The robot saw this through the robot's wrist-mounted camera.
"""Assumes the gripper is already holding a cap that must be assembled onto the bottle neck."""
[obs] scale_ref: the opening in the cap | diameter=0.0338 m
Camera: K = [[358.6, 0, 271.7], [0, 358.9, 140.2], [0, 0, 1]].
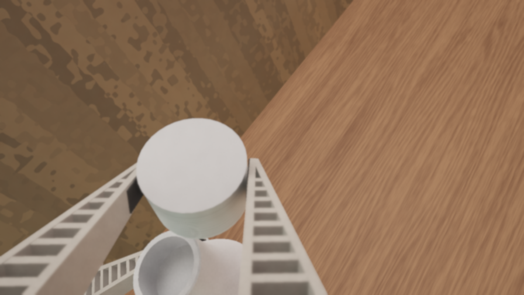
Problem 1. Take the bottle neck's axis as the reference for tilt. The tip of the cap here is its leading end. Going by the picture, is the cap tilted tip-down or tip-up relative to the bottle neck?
tip-down
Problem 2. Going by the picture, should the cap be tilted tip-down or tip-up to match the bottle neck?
tip-up
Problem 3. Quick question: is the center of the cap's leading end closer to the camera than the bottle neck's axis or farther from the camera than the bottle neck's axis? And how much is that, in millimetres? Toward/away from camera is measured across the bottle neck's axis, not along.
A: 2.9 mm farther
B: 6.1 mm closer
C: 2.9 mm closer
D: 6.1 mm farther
B
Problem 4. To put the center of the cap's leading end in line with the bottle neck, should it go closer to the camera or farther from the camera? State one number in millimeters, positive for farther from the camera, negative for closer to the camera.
+6.1
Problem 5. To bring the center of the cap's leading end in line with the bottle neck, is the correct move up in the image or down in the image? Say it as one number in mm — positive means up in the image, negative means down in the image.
-32.3
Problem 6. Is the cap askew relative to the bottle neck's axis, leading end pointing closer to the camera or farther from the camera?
Farther
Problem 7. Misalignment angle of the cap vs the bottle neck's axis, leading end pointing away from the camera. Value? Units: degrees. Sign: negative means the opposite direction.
+18
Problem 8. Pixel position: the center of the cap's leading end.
(202, 193)
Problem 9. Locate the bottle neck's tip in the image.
(165, 267)
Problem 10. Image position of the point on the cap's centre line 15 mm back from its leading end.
(196, 175)
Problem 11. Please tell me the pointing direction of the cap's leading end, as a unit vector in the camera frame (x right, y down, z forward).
[-0.02, 0.56, 0.83]
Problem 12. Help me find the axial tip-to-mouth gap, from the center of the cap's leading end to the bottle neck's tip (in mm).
13.4
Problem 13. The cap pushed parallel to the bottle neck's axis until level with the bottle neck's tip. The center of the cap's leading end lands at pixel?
(217, 205)
